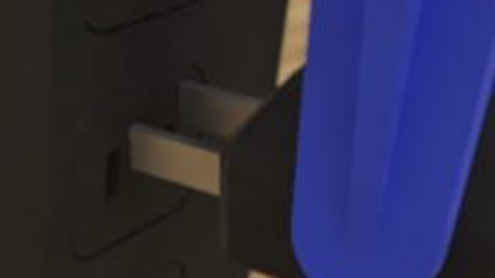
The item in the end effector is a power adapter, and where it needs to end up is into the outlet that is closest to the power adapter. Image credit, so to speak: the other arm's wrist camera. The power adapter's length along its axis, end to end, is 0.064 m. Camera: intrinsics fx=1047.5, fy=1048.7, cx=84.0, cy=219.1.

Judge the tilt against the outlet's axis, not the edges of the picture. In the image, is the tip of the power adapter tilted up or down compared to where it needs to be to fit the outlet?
down
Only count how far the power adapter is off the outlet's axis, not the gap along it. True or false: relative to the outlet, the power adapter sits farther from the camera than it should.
False
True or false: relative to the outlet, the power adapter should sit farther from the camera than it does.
True
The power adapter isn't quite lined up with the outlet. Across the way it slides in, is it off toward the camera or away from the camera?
toward
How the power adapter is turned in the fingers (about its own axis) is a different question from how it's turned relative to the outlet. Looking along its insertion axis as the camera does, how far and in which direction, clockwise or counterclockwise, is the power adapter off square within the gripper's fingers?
It's 11° counterclockwise off square in the fingers.
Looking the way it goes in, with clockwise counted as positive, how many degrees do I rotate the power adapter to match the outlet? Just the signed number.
+11
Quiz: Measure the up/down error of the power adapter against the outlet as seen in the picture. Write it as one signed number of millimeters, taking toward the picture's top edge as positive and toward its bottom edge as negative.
+6 mm
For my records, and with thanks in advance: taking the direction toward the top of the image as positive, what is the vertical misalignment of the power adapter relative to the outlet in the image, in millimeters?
+6 mm
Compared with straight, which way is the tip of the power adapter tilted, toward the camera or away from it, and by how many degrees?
Toward the camera, 5°
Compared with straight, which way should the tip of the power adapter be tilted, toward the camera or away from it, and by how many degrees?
Away from the camera, 5°
